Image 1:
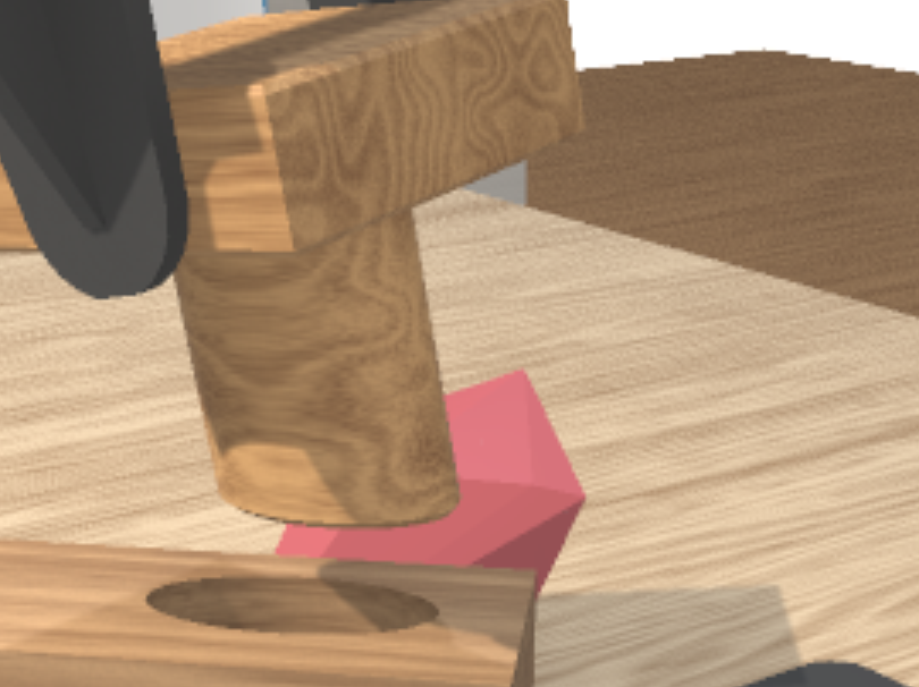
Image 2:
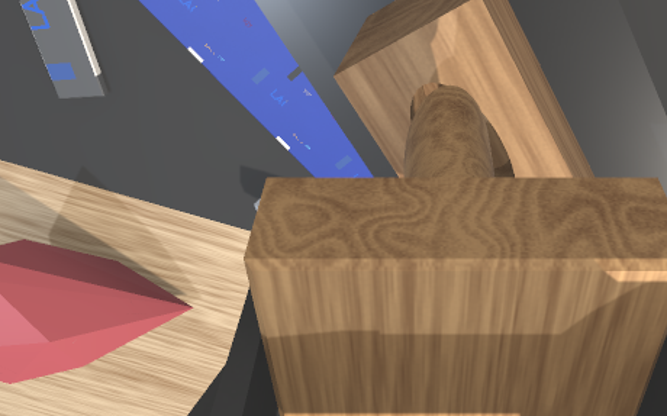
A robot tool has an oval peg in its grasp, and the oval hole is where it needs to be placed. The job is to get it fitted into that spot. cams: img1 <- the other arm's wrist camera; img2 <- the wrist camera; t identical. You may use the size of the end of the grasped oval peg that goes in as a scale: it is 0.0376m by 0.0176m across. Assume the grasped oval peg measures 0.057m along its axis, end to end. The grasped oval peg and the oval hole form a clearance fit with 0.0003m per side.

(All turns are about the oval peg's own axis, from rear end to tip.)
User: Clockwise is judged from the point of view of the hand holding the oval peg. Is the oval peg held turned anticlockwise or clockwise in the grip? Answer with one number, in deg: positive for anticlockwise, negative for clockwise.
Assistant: 0
